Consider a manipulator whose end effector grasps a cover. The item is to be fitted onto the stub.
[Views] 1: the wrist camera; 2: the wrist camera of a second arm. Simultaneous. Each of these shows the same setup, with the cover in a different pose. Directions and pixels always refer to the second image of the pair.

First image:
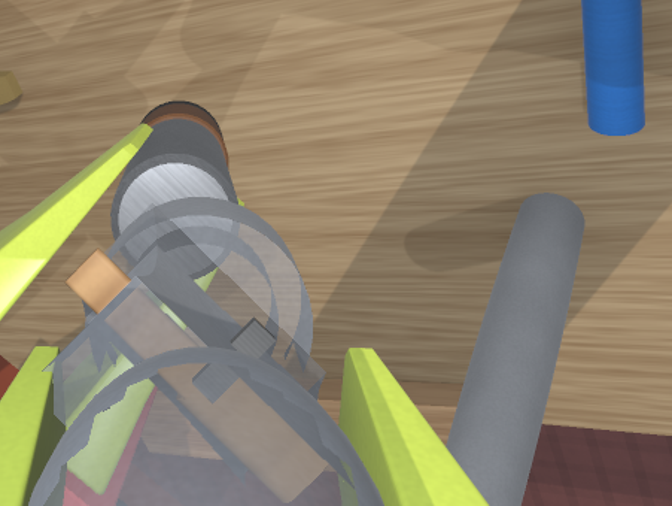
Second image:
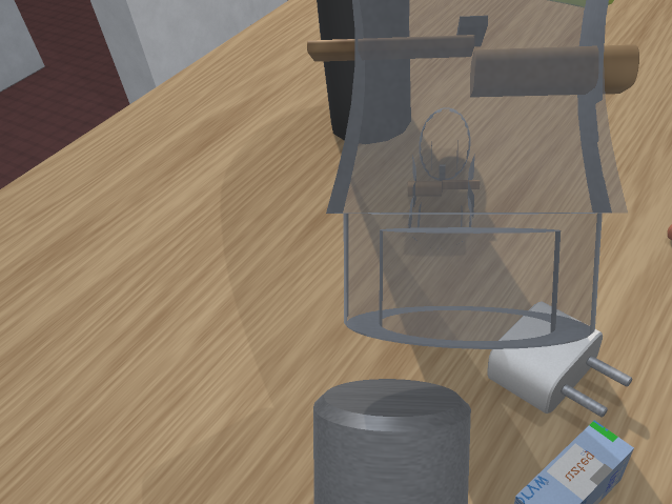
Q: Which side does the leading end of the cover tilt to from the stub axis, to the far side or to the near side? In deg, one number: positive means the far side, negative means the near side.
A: 1
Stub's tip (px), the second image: [391, 395]
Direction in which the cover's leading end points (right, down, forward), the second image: [0.00, 0.99, 0.16]

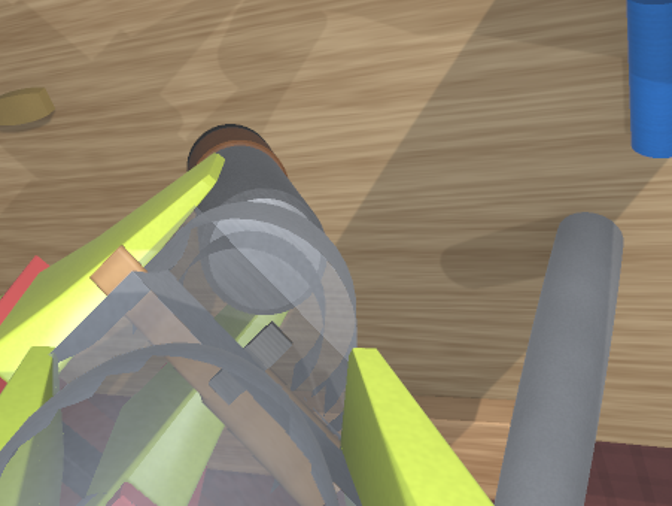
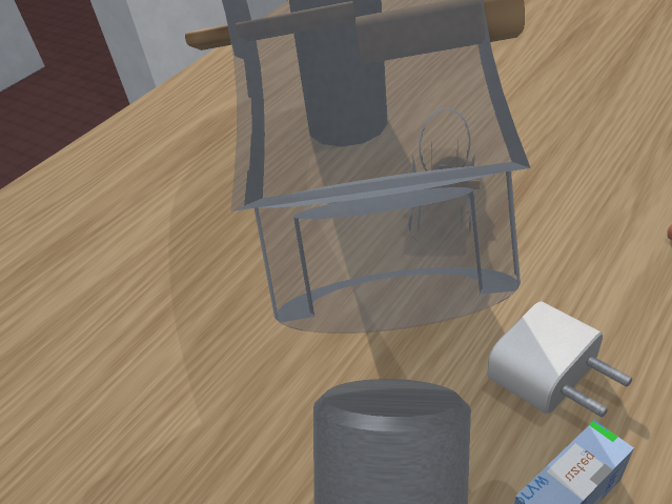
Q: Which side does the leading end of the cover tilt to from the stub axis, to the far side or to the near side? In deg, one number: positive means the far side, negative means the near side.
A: 7
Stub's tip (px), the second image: [391, 395]
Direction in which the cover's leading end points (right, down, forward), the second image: [0.15, 0.96, 0.26]

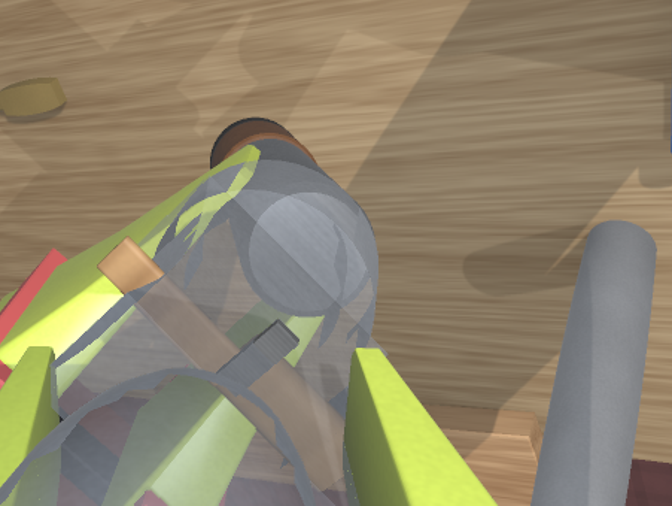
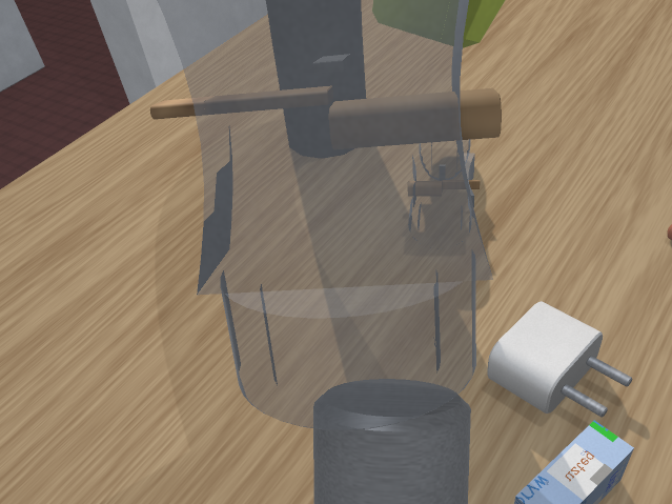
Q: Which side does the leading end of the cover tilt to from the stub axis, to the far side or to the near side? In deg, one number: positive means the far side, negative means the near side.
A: 17
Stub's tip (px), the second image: [391, 395]
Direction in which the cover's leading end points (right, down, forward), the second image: [0.09, 0.90, 0.42]

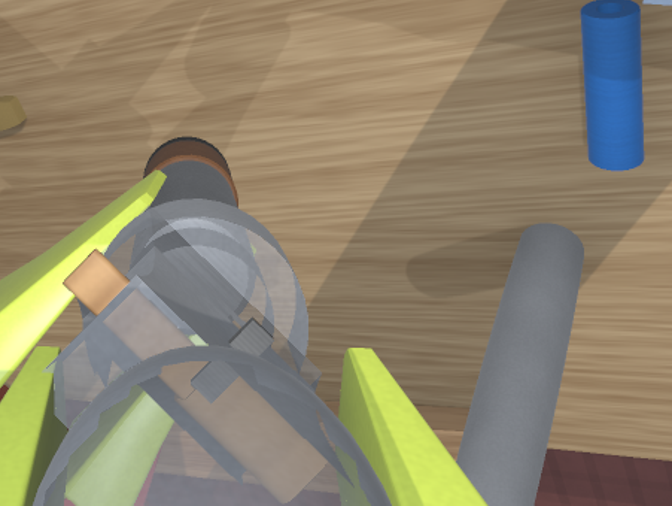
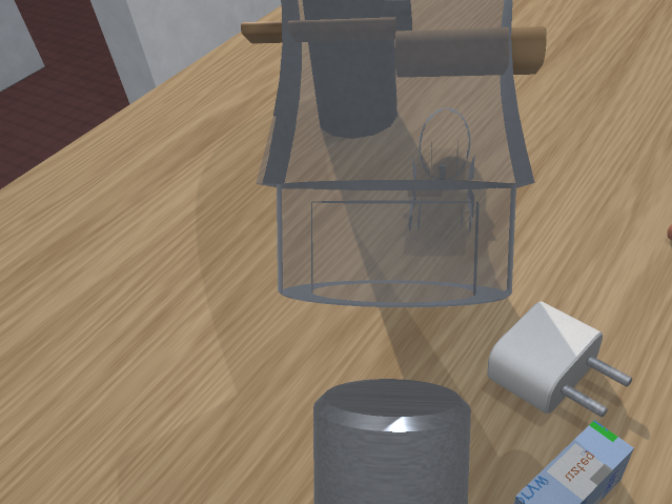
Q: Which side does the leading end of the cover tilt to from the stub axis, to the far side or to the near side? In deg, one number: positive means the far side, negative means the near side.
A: 0
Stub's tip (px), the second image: [391, 395]
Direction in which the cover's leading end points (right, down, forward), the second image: [0.00, 0.99, 0.15]

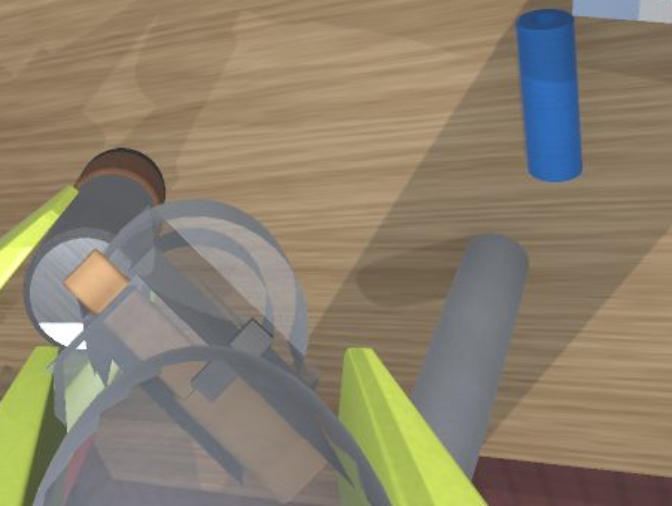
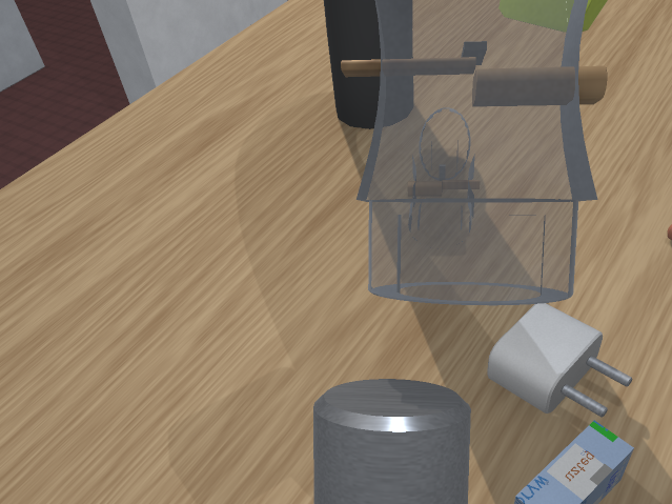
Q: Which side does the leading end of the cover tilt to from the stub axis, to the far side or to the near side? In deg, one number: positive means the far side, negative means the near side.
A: 0
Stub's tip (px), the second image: [391, 395]
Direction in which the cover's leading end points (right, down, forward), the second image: [0.00, 0.99, 0.15]

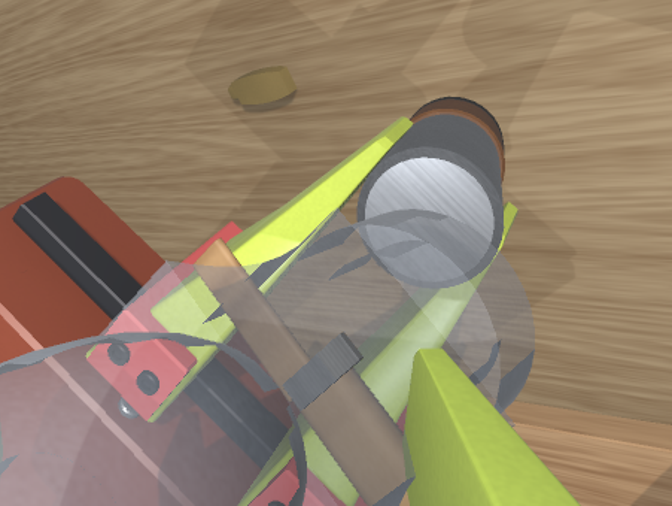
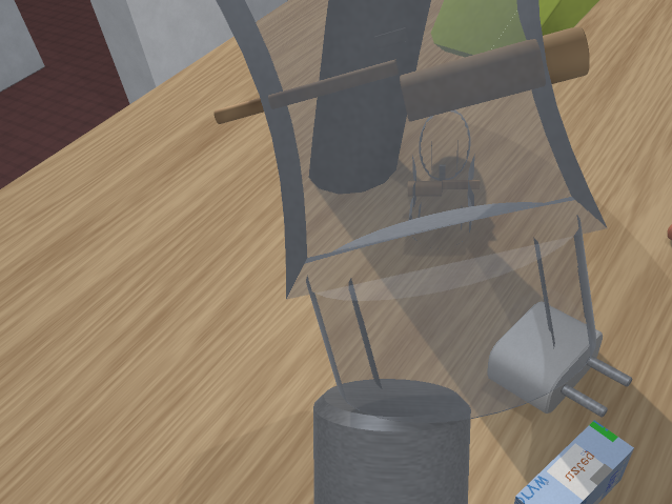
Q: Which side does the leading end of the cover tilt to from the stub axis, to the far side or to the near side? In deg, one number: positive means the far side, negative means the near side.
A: 14
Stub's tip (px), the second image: [391, 395]
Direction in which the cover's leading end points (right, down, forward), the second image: [0.26, 0.90, 0.34]
